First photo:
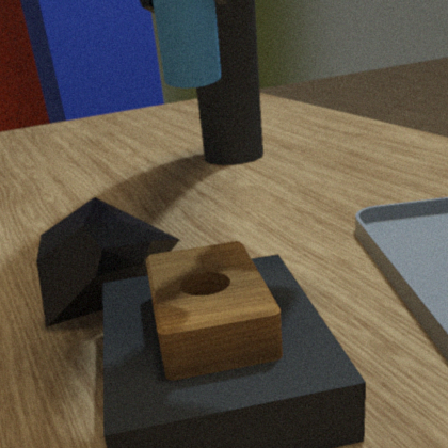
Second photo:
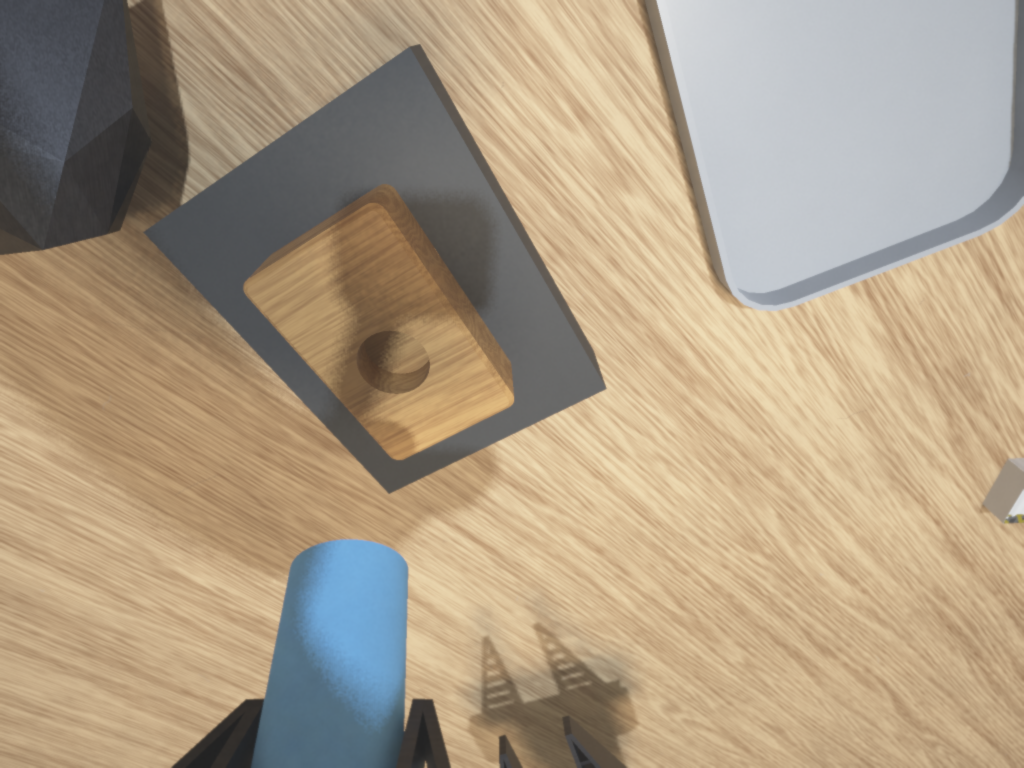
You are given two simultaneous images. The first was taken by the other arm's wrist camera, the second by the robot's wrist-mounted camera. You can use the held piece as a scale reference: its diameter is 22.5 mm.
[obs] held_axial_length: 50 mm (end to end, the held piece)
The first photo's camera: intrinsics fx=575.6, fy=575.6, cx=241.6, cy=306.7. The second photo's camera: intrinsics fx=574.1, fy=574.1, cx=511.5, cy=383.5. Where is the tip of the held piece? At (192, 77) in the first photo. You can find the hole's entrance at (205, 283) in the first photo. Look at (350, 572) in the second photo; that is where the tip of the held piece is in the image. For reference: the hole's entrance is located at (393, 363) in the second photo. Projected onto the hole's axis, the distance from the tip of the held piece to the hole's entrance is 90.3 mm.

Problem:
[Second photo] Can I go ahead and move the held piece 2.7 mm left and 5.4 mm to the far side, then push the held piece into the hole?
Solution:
No. Swing the held piece's back end 7° left and 8° to the near side, pivoting on its leading end. Then make that move, and push it straight in.
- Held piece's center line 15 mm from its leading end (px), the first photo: (188, 37)
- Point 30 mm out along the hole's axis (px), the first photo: (197, 223)
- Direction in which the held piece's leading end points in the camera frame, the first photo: [0.06, 0.76, 0.64]
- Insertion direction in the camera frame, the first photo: [0.08, 0.87, 0.49]
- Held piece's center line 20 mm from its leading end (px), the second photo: (338, 678)
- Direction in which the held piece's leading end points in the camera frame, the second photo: [-0.11, -0.66, 0.74]
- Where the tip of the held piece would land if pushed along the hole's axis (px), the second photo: (404, 351)
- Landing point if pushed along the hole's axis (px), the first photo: (216, 280)
